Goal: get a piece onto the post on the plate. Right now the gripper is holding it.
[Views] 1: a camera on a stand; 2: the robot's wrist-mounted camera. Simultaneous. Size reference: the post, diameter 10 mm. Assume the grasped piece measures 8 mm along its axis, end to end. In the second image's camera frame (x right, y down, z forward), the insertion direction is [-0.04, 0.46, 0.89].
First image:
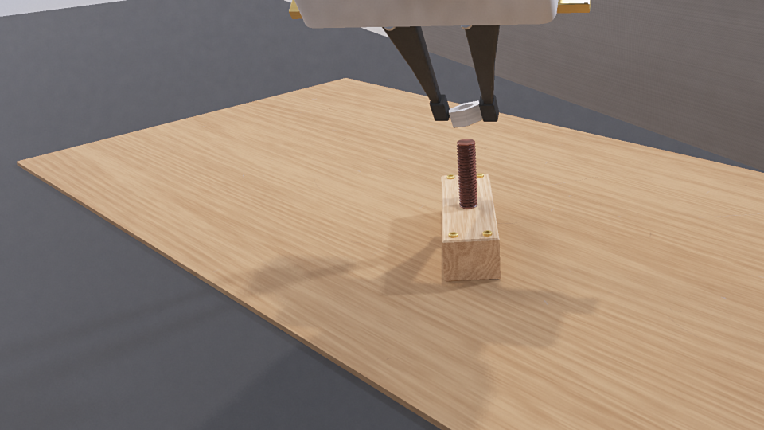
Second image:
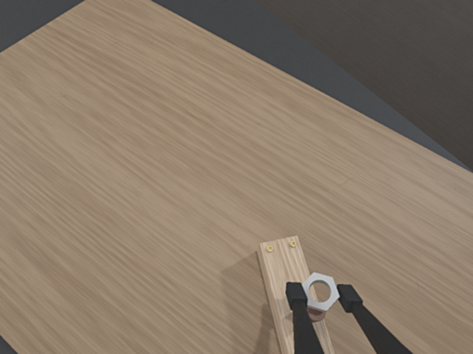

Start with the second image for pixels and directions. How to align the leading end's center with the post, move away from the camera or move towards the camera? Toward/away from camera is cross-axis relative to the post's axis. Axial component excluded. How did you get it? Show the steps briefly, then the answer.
The second image: leading end at x=319, y=293, post at x=316, y=311
The first image: leading end at x=468, y=122, post at x=465, y=141
Let g be the gap along the axis, d the offset away from the second image's camera, and s the offset downward in the second image
s ≈ -7.3 mm
In the second image it looks 4.3 mm out along the axis: 0.28 g + 0.96 d + 0.07 s = 4.3
In the first image it looks 9.9 mm out along the axis: 0.95 g + 0.04 d - 0.3 s = 9.9
Solving: g = 8.0 mm, d = 2.7 mm
=> towards
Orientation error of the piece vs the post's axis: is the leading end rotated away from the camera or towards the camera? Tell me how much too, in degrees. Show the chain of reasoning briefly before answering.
Leading end at x=319, y=293
10 mm back along its center line: x=320, y=290
If it were straight, that would be at x=325, y=290
The difference has a component of 4.2 px towards the camera
At about 1.97 px/mm, that's 4.2 / 1.97 = 2.1 mm
Its tail end leans asin(2.1 / 10) = 12° that way, so its leading end points away from the camera
=> 12° away
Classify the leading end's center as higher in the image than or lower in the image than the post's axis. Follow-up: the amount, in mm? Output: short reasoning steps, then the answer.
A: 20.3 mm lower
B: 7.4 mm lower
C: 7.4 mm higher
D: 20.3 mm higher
Leading end at x=319, y=293, post at x=316, y=311
Gap along the axis ≈ 8.0 mm
Pushed straight on, it lands at x=315, y=295
Its miss has a component of 15.3 px up in the image
Scale that way ≈ 2.08 px/mm
Offset = 15.3 / 2.08 = 7.4 mm
=> C
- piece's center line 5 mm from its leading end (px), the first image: x=465, y=113
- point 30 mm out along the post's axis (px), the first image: x=463, y=84
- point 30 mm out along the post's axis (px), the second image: x=335, y=305
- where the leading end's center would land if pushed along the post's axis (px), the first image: x=468, y=137
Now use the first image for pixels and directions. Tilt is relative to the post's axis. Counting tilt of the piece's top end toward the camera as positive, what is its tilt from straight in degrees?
-4°
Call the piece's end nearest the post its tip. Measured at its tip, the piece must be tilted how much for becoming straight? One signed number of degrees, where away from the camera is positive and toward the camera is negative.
+4°
